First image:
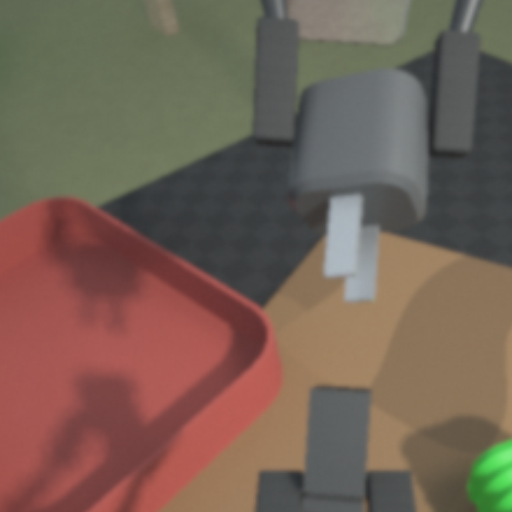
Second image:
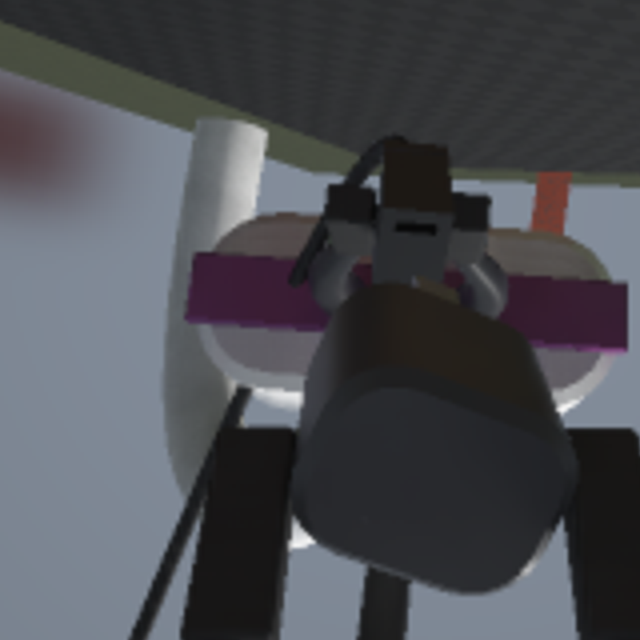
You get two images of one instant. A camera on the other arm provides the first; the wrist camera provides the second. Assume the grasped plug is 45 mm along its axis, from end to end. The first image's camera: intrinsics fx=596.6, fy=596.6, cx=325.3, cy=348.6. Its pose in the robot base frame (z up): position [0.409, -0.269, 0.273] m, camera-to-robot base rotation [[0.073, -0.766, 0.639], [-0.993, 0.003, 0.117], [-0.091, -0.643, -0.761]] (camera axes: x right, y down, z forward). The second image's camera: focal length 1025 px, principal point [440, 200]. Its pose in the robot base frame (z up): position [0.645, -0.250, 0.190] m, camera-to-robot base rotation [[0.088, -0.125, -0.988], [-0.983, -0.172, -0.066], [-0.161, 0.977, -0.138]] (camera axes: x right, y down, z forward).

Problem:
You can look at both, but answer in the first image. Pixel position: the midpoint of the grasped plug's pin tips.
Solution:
[350, 289]
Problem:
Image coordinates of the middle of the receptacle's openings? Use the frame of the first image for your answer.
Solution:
[342, 388]
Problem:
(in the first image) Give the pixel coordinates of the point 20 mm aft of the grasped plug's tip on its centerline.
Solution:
[356, 203]
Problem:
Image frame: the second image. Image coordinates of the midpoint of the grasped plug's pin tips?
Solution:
[415, 323]
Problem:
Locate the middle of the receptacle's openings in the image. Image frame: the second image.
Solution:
[411, 261]
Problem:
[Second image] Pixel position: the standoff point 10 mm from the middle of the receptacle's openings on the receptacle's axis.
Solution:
[411, 298]
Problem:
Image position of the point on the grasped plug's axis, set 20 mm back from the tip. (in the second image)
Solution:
[423, 384]
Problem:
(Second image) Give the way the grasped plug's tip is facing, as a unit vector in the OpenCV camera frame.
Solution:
[-0.07, -0.26, 0.96]
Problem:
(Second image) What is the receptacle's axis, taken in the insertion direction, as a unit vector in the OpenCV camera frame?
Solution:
[-0.03, -0.52, 0.85]
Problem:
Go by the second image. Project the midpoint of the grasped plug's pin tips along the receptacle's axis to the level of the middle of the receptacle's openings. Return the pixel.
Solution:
[414, 246]
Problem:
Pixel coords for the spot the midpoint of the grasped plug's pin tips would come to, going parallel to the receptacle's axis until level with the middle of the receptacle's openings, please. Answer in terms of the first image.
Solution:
[344, 387]
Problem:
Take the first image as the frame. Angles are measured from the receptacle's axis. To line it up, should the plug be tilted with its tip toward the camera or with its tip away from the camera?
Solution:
Tilt it 16° with its tip away from the camera.
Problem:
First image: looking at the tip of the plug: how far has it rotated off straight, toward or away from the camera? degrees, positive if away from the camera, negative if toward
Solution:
-16°
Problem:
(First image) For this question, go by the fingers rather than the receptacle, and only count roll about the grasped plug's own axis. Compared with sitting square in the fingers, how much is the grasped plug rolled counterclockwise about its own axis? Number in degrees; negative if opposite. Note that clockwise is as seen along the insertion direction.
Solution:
-23
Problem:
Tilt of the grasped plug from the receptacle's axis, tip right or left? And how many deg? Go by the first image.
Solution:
1 deg left
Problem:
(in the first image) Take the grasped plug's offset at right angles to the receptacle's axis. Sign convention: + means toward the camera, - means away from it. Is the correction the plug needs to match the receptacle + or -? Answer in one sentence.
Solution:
The correction is +.
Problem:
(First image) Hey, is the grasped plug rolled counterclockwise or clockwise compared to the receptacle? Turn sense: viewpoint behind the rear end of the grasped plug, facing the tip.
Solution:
clockwise
